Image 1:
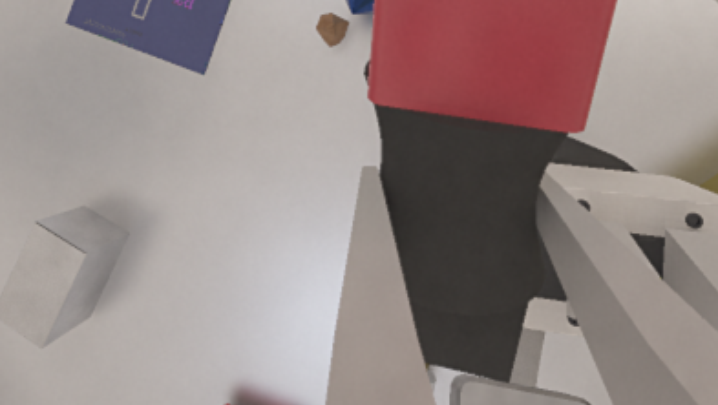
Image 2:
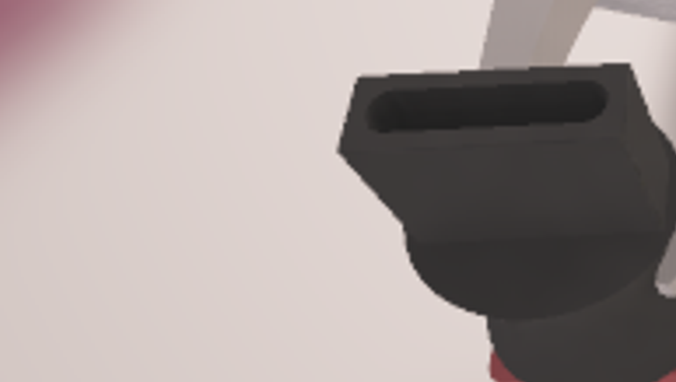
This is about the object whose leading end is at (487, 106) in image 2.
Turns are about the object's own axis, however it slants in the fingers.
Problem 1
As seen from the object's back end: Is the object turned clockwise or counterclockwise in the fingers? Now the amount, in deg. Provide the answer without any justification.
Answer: clockwise, 14.1 deg
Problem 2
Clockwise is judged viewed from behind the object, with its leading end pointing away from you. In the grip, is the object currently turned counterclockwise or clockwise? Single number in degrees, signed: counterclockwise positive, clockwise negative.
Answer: -14.1
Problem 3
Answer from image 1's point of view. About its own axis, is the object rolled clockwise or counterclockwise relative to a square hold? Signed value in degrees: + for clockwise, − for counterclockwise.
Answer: 14.1
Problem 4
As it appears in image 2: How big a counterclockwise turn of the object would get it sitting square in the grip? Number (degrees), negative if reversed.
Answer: -14.1
